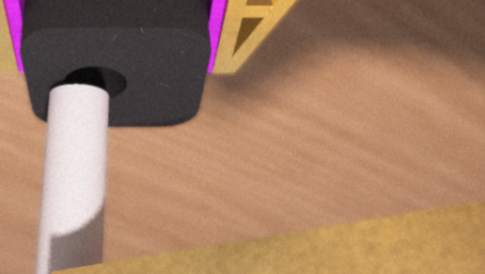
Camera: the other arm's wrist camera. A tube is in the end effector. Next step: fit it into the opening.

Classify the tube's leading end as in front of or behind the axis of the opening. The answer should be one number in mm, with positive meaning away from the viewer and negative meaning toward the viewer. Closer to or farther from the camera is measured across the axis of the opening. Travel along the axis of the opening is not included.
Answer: +1.8

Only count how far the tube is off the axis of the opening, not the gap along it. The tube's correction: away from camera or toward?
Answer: Toward the camera.

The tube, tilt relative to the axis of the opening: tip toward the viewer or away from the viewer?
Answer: toward

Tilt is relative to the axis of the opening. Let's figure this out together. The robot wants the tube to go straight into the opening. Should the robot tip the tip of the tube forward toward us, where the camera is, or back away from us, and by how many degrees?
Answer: Back away from us, 10 degrees.

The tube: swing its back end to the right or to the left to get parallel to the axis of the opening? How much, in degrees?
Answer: 1 deg right
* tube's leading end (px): (79, 95)
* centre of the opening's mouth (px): (95, 84)
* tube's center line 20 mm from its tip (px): (73, 200)
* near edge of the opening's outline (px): (96, 66)
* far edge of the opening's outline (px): (94, 100)
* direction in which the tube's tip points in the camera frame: [0.03, -0.89, 0.45]
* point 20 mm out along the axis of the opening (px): (93, 181)
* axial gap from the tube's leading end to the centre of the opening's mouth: 1.6 mm
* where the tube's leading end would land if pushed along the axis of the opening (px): (79, 88)
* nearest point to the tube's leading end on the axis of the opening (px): (95, 91)
